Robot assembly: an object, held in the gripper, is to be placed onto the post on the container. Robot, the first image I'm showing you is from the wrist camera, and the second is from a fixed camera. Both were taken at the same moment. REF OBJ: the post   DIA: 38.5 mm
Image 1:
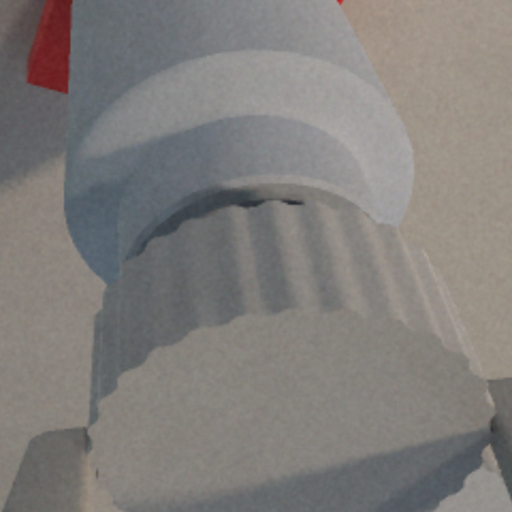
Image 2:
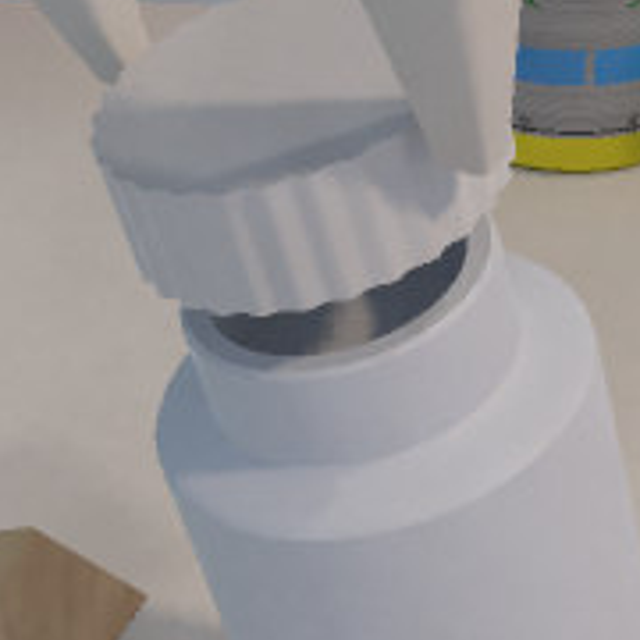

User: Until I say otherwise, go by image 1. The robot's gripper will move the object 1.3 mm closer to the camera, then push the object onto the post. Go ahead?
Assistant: No. That move goes the wrong way. Swing the object's rear end 2° right, pivoting on its leading end. Move the object 1.3 mm farther from the camera. Then slide it straight on.
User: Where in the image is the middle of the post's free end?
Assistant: x=258, y=285
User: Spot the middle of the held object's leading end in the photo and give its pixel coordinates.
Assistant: x=270, y=335
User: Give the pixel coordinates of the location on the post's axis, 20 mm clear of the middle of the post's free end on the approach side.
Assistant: x=287, y=412
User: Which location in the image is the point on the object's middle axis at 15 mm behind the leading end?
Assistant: x=288, y=441
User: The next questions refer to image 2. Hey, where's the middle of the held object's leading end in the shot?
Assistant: x=320, y=195
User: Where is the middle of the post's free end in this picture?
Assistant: x=335, y=268
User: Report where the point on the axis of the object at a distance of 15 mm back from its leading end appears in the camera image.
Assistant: x=284, y=82
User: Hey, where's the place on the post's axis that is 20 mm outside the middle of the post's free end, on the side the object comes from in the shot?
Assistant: x=292, y=126
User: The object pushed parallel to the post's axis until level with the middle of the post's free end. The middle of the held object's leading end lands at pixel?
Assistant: x=341, y=262
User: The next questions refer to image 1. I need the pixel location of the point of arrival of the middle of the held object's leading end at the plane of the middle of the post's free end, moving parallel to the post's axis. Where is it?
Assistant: x=257, y=279
